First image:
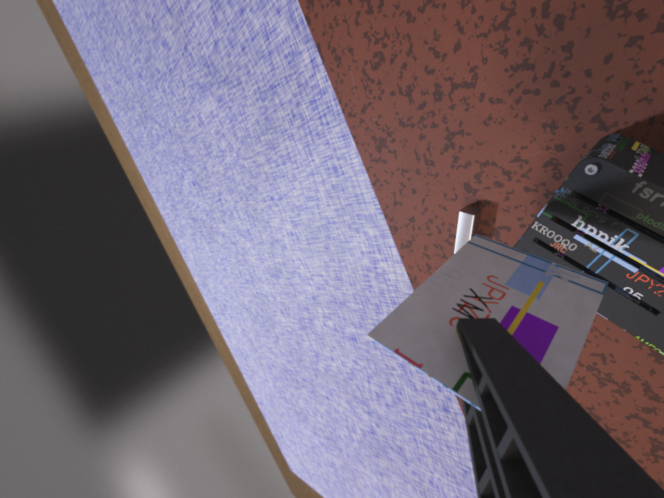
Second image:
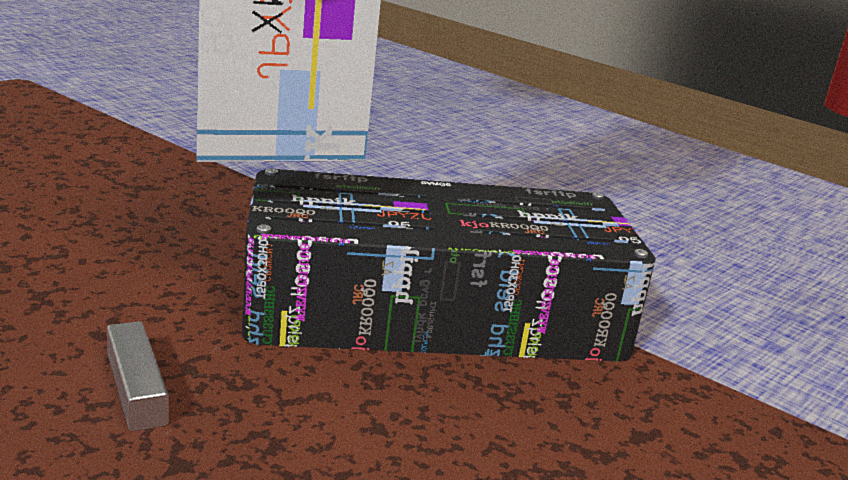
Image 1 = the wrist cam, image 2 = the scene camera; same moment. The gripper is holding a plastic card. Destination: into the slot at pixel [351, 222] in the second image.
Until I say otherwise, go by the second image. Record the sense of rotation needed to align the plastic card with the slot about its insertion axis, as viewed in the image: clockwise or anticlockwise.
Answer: clockwise
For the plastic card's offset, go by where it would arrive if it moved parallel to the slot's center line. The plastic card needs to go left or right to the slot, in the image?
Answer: Right
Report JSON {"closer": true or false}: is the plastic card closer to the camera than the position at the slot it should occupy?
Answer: {"closer": false}
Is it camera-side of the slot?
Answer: No.
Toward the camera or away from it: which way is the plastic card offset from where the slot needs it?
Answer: Away
